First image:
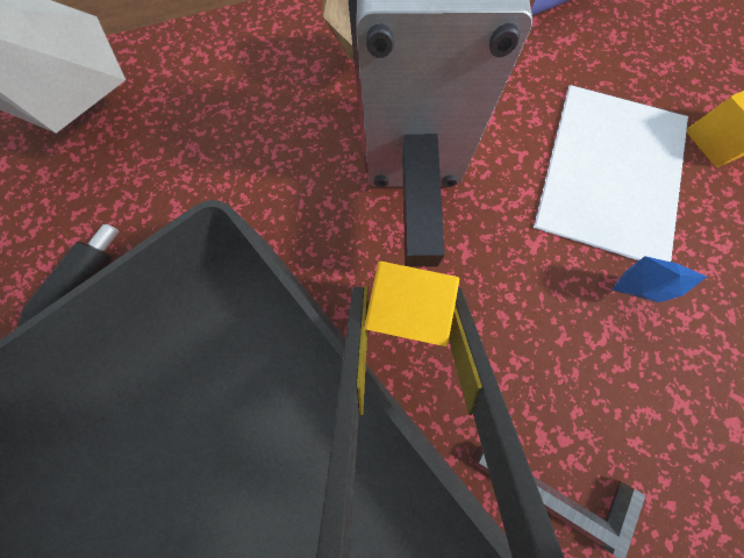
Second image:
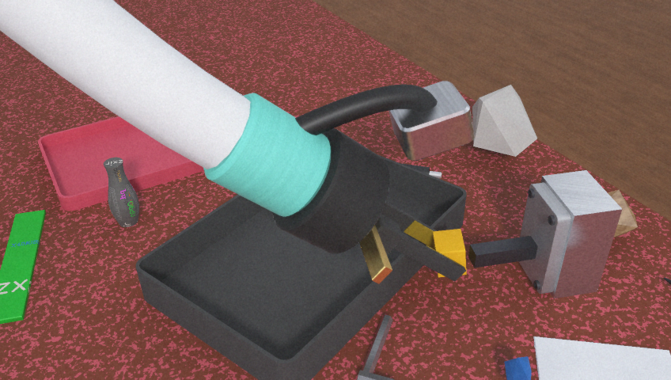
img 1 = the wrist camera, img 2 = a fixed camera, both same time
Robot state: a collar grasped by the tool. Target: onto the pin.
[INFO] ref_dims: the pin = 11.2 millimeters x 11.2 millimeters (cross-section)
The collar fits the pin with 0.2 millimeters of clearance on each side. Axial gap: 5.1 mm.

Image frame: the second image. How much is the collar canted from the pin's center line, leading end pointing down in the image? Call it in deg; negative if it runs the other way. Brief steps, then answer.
Leading end at (463,251)
10 mm back along its center line: (448,253)
If it were straight, that would be at (449,253)
The difference has a component of 0.7 px up in the image
At about 1.51 px/mm, that's 0.7 / 1.51 = 0.5 mm
Its tail end leans asin(0.5 / 10) = 3° that way, so its leading end points down in the image
Answer: 3
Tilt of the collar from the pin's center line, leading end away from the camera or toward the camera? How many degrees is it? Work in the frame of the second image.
toward, 14°
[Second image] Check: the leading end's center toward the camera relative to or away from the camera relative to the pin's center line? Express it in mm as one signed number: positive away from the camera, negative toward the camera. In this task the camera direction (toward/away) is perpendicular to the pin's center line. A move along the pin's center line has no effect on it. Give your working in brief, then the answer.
The second image: leading end at (463,251), pin at (472,256)
The first image: leading end at (414,274), pin at (423,261)
Let g be the gap along the axis, d the offset away from the second image's camera, and s the offset downward in the second image
s ≈ -3.9 mm
In the second image it looks 5.0 mm out along the axis: 0.94 g + 0.33 d = 5.0
In the first image it looks -2.7 mm across the axis (right is positive): -0.82 d + 0.57 s = -2.7
Solving: g = 5.1 mm, d = 0.6 mm
Answer: 0.6
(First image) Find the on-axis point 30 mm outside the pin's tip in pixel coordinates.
(427,358)
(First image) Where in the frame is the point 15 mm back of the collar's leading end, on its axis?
(405,322)
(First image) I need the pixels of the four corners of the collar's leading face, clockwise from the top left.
(378,260), (460,277), (443,285), (379,272)
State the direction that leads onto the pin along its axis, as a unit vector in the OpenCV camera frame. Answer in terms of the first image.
[0.00, -0.97, 0.24]
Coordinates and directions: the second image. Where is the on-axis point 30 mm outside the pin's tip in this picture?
(428,262)
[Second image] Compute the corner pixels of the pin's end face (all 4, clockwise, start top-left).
(470,244), (476,255), (474,268), (468,257)
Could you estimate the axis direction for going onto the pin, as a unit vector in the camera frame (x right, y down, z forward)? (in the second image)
[0.98, -0.13, 0.14]
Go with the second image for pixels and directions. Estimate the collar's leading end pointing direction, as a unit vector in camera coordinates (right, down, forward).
[0.99, -0.11, -0.10]
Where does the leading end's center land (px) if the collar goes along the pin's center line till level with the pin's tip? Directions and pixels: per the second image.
(470,250)
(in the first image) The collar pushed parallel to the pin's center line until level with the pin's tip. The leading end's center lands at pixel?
(414,258)
